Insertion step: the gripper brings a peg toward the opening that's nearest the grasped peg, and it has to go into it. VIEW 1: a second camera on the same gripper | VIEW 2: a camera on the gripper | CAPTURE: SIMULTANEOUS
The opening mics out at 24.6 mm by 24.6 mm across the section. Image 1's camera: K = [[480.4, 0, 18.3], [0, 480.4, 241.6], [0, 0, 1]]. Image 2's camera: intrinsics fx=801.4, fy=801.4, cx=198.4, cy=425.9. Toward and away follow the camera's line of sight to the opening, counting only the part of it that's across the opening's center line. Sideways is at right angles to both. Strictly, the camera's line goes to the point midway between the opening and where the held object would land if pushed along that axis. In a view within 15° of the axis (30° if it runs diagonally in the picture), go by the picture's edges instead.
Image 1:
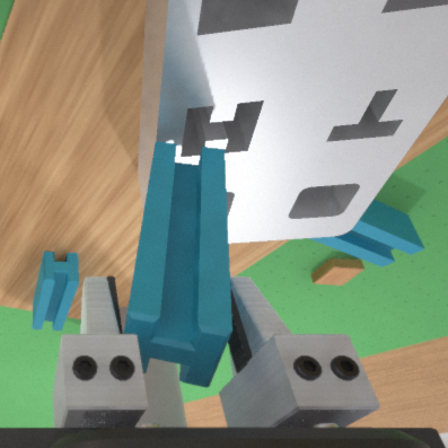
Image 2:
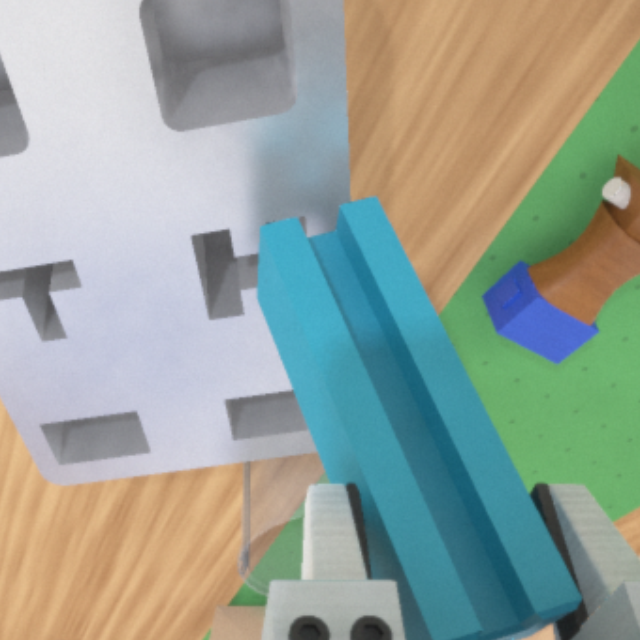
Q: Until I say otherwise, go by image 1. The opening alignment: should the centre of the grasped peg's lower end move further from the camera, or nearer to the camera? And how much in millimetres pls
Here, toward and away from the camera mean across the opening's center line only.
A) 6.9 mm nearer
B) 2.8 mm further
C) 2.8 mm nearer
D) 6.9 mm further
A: A

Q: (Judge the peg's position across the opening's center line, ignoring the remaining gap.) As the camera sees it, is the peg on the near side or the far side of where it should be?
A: the far side

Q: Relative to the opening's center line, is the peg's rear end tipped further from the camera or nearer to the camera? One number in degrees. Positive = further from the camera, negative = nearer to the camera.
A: -19

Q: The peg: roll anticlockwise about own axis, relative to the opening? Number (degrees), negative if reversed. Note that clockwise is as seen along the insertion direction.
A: -5

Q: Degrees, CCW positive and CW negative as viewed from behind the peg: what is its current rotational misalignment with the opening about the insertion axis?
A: -5°
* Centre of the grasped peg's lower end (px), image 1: [183, 171]
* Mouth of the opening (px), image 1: [219, 131]
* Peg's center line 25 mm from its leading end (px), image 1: [180, 211]
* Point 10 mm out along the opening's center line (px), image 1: [224, 151]
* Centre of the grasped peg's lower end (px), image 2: [311, 246]
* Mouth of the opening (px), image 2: [254, 271]
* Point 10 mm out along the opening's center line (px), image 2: [257, 300]
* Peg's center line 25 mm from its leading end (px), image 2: [355, 345]
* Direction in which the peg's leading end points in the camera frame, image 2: [-0.28, -0.86, 0.43]
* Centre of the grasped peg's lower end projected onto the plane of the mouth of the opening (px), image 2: [306, 222]
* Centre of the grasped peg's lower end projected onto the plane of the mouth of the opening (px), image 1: [180, 154]

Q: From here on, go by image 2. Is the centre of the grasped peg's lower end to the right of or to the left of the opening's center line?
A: Right

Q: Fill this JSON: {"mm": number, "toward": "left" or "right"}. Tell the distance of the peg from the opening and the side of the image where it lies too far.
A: {"mm": 12.8, "toward": "right"}

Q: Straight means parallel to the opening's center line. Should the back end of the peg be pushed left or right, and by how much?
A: Left, 11°

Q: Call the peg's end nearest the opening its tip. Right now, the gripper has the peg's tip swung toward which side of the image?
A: Left
